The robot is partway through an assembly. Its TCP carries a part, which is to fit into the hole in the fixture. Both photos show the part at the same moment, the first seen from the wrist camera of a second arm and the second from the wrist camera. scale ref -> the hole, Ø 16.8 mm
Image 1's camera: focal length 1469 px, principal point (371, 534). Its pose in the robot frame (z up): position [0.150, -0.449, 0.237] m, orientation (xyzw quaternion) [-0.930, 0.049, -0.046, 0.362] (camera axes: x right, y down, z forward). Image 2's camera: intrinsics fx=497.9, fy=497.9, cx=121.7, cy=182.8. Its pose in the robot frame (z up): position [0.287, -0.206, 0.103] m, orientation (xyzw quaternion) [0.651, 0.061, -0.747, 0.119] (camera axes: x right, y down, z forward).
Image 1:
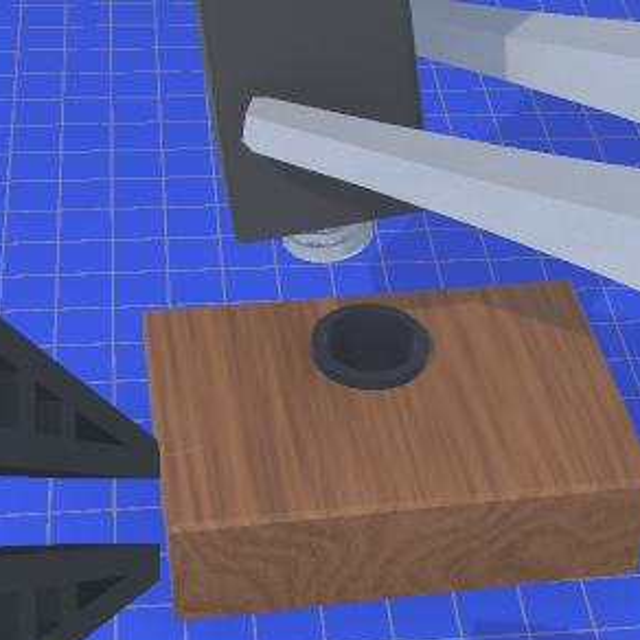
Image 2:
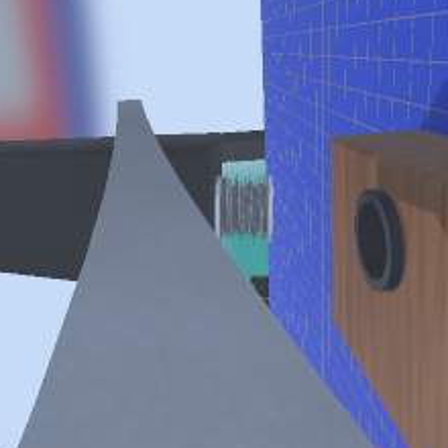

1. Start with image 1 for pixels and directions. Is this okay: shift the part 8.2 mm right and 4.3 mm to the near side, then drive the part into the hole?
Not yet. Swing the part's rear end 8 degrees right, pivoting on its tip. Then make that move, and slide it straight in.
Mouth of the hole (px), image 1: (370, 341)
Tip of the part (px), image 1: (328, 238)
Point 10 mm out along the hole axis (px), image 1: (373, 296)
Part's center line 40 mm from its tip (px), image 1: (299, 16)
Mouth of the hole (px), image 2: (371, 240)
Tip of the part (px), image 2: (272, 209)
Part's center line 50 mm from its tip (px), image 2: (65, 202)
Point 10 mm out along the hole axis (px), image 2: (321, 242)
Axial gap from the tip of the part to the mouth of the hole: 18.7 mm
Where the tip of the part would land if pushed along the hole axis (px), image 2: (359, 204)
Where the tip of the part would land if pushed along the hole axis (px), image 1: (325, 323)
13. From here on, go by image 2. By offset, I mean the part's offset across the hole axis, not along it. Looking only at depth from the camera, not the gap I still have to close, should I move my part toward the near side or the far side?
Toward the near side.
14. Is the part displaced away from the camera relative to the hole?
Yes
